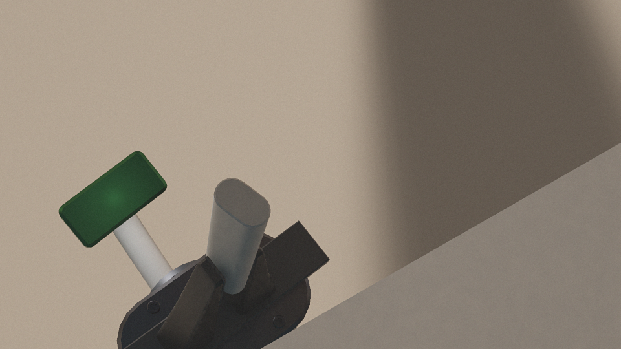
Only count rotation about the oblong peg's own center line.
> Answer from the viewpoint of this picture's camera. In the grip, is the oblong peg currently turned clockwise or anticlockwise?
Anticlockwise

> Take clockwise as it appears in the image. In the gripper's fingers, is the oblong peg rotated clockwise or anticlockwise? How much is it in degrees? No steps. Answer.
Anticlockwise, 15°
